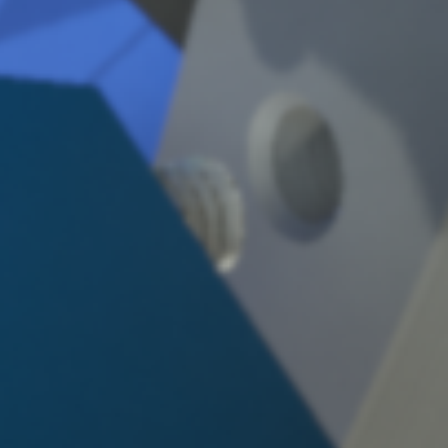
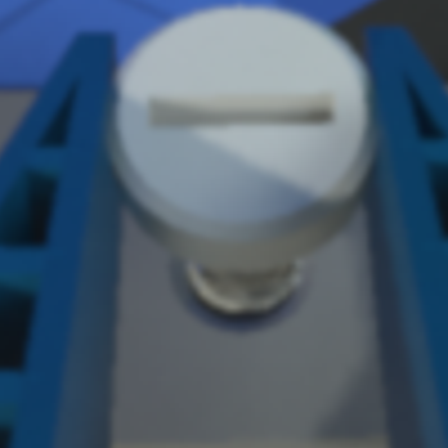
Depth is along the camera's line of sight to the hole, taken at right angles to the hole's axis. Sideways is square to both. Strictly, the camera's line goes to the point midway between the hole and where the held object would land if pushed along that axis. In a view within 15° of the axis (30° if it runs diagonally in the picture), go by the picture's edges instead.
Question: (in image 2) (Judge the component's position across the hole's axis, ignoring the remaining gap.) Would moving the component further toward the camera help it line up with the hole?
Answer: No

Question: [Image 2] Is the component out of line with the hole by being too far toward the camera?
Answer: Yes

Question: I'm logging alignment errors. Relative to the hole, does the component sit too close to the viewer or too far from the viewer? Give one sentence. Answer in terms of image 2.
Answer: It sits too close to the viewer.
